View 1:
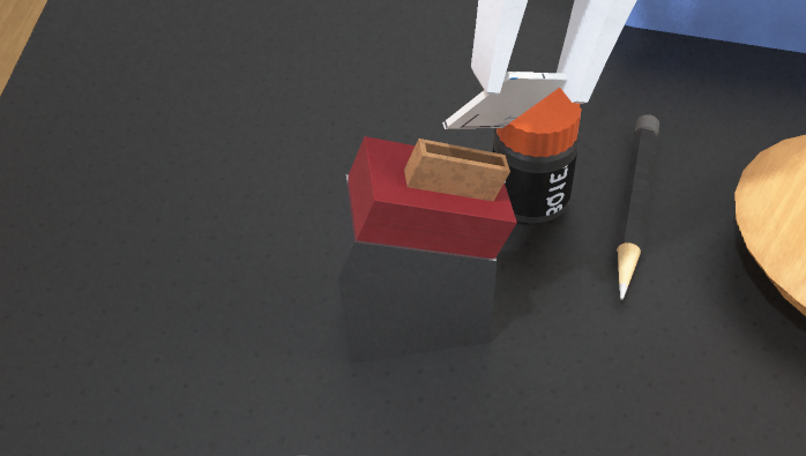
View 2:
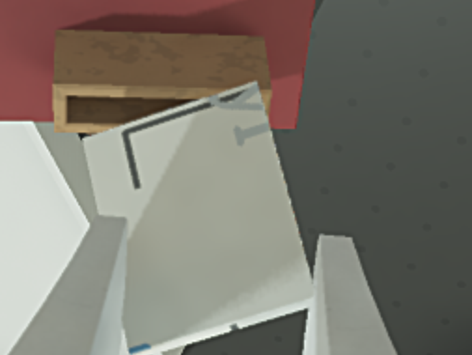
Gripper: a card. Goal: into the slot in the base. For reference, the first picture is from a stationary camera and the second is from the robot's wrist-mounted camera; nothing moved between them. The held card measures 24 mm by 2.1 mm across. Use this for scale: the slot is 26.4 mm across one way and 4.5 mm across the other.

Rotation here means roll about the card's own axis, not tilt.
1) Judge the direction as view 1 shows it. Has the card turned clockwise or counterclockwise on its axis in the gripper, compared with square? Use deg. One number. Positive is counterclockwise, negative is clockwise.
15
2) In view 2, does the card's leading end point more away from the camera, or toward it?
away
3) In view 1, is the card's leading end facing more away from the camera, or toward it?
away
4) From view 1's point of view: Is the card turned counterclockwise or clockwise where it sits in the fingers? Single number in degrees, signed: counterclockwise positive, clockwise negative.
15
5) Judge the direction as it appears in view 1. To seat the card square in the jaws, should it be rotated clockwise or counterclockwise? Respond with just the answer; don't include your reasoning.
clockwise
